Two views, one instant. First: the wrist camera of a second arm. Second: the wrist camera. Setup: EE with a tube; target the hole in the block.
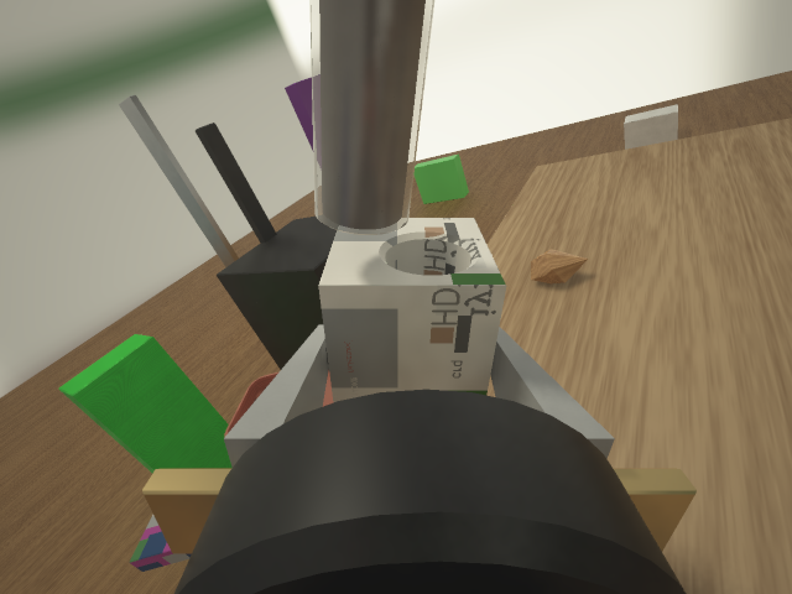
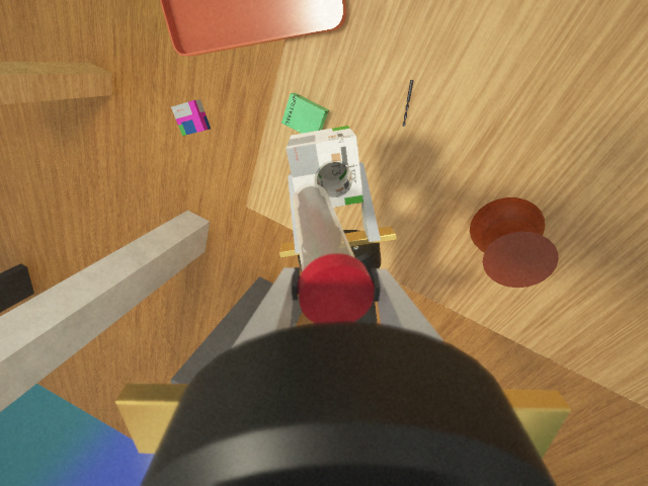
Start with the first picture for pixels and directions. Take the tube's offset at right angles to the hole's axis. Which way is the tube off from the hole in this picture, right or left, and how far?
Left, 20.8 mm
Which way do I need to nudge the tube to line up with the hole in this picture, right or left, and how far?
Right, 20.8 mm
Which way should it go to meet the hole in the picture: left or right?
Right
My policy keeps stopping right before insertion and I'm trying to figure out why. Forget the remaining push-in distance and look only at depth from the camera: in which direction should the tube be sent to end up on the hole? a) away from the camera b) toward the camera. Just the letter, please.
a
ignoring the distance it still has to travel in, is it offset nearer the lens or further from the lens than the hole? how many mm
nearer the lens, 7.5 mm
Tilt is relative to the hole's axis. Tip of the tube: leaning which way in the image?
Left
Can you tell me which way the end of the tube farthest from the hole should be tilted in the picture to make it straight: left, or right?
Left
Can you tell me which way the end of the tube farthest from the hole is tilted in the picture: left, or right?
Right
